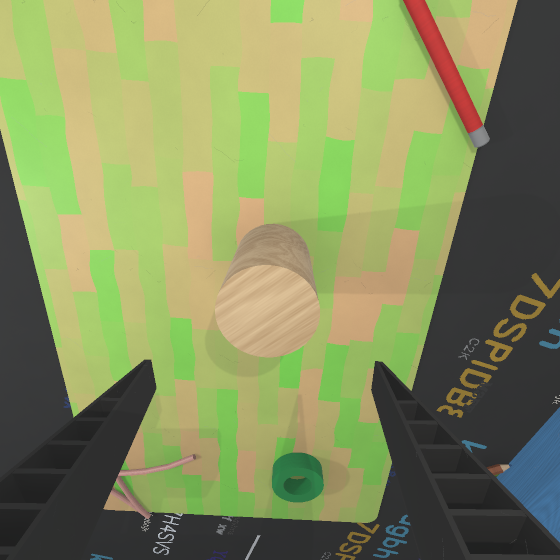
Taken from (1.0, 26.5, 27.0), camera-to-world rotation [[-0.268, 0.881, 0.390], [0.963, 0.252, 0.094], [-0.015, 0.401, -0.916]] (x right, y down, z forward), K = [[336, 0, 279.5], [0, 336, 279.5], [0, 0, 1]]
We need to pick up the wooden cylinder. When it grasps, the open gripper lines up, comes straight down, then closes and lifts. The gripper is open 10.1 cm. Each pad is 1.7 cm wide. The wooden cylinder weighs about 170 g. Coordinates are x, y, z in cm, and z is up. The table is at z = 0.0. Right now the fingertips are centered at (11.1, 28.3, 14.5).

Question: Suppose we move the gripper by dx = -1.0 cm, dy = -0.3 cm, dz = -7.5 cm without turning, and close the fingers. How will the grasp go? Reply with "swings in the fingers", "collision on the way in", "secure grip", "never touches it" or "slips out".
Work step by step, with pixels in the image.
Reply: Open fingertips: (192, 286) and (346, 287)
Their height above the table: 7.1 cm
Way in: clear.
The fingers overlap it by 2.3 cm from their tips.
Width at the pads: 6.2 cm
Once gripped, the pads press on it head-on.
Weight: about 170 g
Center of mass: (270, 282), 0.7 cm horizontally from the middle of where it's gripped
The pads can hold that.
Answer: secure grip

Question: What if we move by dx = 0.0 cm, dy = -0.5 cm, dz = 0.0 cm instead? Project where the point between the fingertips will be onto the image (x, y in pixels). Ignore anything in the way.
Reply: (251, 372)

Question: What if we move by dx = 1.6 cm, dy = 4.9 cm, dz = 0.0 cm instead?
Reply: (350, 422)

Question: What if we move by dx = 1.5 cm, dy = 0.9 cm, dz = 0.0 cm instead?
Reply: (272, 403)

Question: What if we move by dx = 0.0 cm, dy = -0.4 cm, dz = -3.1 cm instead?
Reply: (259, 335)

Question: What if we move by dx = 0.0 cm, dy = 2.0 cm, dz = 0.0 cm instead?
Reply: (305, 384)

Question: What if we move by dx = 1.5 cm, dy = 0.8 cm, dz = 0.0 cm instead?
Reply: (271, 402)

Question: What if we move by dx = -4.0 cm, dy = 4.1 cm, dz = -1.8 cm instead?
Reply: (369, 304)

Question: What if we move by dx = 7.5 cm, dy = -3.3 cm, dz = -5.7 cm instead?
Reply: (195, 393)
